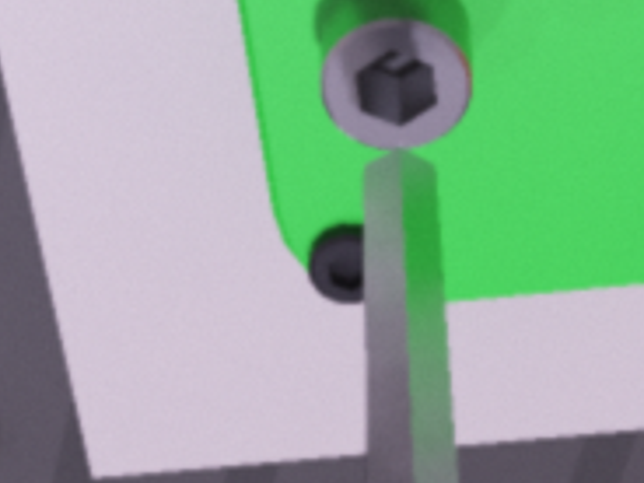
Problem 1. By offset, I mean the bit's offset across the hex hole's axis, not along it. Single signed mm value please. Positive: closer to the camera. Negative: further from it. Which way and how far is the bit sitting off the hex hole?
-1.4
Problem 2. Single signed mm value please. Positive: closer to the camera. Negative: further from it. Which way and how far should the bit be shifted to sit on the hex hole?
1.4
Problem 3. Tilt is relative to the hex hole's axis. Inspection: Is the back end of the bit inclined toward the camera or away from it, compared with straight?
The back end is inclined 7° toward the camera.
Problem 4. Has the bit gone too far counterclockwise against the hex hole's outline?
No
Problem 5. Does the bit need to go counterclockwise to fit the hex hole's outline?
Yes
